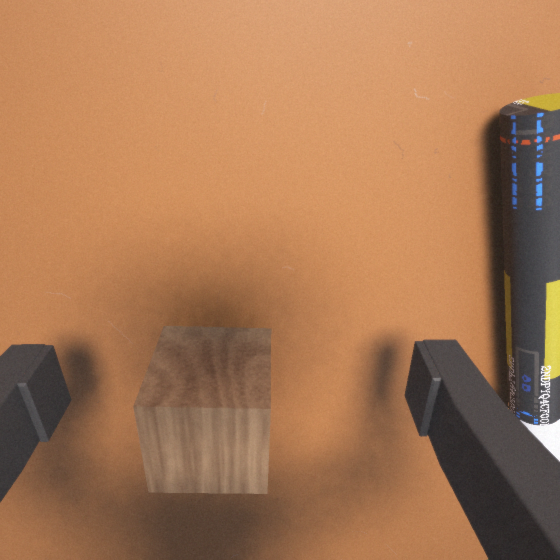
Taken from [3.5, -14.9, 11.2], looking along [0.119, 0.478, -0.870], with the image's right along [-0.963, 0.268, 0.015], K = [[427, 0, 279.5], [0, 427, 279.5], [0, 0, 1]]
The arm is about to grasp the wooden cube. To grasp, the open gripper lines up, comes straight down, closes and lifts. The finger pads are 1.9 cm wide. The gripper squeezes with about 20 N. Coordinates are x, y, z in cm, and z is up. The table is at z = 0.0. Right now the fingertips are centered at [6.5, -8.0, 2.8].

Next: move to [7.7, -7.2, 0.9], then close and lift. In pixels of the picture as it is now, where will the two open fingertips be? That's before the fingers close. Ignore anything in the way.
[66, 359] and [356, 356]

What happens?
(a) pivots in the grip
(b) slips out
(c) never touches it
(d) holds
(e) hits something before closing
d

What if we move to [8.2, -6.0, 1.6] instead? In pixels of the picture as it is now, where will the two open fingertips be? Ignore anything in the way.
[63, 406] and [352, 403]
